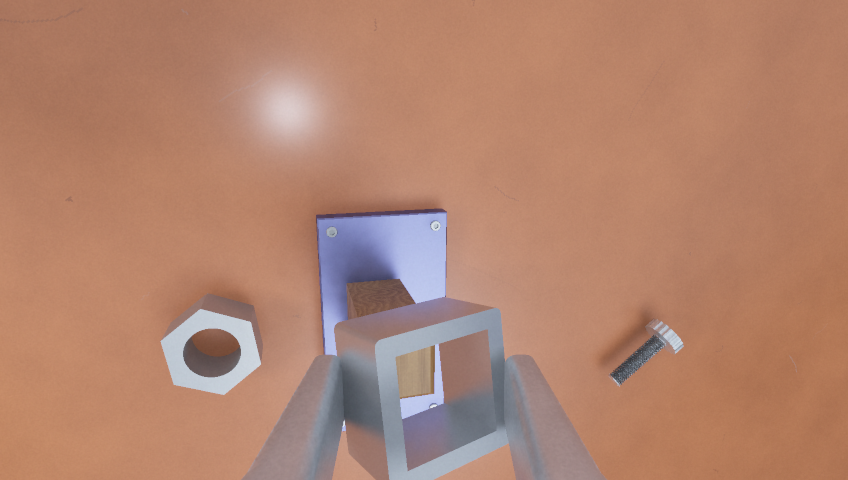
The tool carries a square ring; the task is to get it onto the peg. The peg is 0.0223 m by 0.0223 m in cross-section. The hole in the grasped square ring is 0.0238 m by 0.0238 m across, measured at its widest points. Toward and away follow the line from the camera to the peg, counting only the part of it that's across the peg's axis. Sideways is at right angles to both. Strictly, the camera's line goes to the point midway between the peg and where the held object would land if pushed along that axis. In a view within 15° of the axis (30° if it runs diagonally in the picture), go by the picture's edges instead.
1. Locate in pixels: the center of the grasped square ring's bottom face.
(400, 371)
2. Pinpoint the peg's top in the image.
(402, 371)
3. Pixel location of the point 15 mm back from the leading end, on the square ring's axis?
(434, 388)
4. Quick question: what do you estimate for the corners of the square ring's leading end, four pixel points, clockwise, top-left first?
(332, 323), (447, 295), (458, 413), (348, 457)
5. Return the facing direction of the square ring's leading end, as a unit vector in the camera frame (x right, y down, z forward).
[-0.54, -0.02, 0.84]
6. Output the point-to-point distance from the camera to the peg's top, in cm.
15.8 cm
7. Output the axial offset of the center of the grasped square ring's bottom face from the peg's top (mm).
28
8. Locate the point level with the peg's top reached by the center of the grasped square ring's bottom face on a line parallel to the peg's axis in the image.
(380, 325)
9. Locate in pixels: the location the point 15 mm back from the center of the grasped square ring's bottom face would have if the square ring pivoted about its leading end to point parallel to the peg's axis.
(415, 406)
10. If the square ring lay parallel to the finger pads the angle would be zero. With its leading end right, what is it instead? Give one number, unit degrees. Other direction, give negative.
-33
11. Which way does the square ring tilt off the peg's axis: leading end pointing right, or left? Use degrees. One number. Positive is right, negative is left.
-21
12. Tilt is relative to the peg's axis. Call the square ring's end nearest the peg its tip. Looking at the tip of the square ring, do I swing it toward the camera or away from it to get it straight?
Toward
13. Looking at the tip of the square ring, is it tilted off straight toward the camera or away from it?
Away
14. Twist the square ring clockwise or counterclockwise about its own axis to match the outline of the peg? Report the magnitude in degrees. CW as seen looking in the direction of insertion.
1 degree clockwise
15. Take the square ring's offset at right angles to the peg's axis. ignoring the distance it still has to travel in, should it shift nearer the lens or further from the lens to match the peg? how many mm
further from the lens, 18 mm
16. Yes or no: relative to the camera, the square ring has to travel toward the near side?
No
